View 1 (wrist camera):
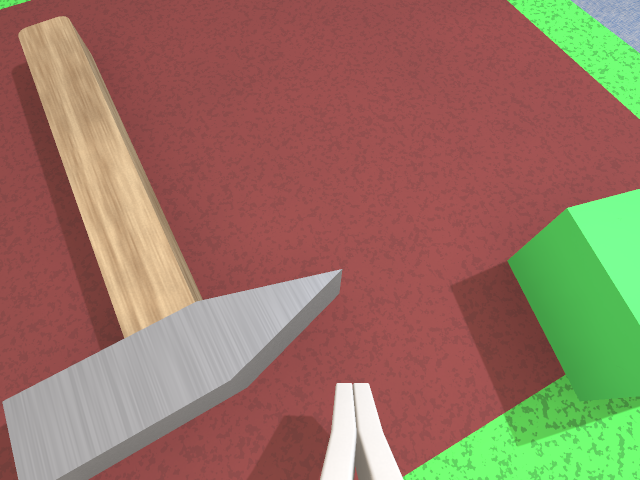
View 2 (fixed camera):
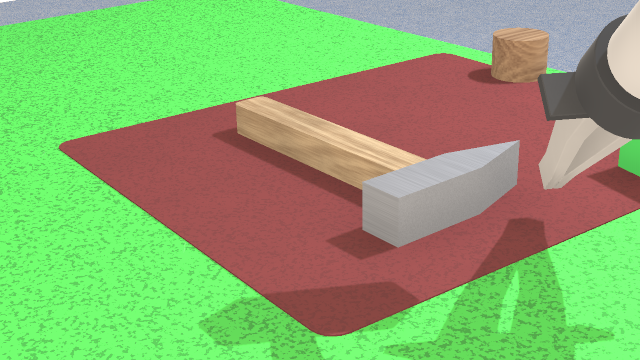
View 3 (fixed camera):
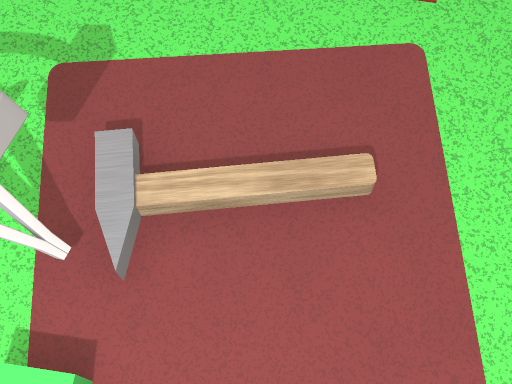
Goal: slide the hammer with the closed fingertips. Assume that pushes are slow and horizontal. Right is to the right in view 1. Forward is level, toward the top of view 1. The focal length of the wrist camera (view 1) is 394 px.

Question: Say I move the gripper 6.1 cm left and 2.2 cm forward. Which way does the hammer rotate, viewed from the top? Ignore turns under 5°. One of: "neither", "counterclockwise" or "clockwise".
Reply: counterclockwise

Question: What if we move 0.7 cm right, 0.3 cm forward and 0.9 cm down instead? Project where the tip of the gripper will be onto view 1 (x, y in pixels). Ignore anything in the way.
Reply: (368, 395)

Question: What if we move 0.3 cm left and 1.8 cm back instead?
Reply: (344, 462)
